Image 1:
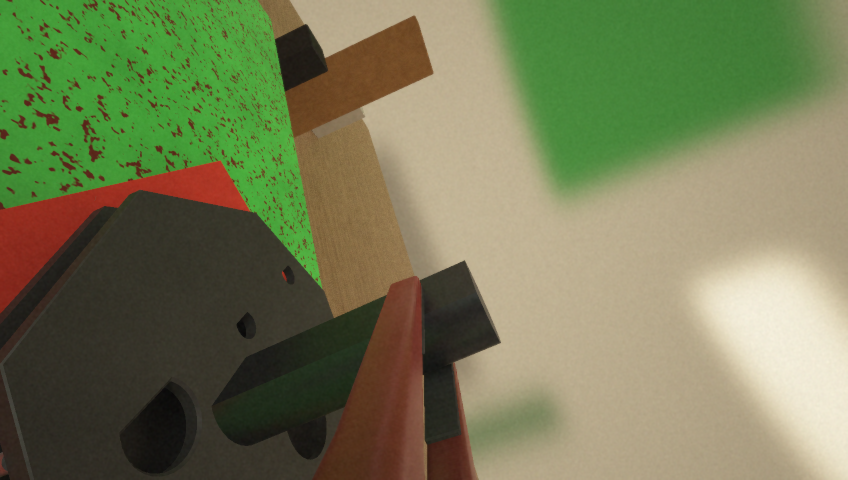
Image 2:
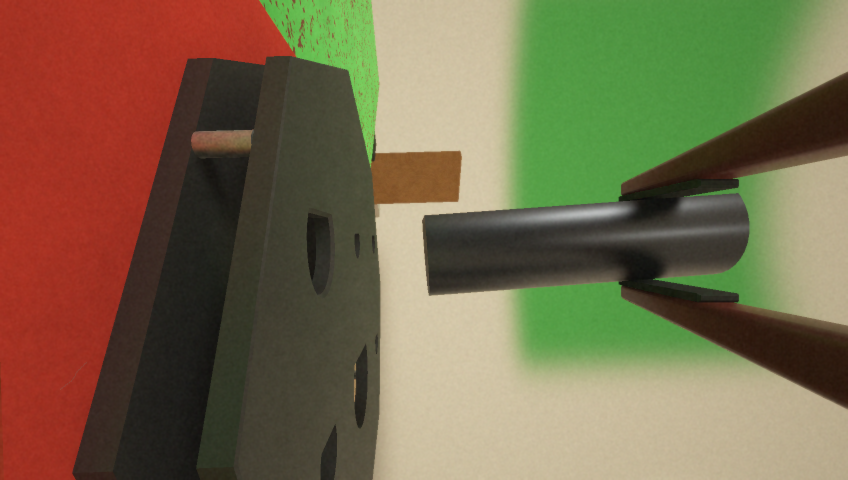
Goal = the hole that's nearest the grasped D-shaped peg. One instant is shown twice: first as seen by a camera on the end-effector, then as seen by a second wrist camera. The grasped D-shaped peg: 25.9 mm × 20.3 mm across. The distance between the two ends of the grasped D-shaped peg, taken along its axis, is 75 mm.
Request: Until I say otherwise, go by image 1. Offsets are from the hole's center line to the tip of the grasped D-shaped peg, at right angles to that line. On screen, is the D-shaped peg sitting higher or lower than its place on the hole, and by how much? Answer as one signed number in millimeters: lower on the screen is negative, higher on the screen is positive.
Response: -1.3 mm
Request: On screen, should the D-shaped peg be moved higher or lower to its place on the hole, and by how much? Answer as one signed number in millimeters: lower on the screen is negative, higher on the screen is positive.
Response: +1.3 mm
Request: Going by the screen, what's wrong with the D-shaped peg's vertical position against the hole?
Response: It's low
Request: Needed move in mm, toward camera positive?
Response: 0.7 mm
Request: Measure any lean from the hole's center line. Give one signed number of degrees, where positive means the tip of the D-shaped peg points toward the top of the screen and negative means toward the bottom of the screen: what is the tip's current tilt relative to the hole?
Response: -2
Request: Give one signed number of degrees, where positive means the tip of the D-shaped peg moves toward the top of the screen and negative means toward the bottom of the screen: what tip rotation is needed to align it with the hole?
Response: 2
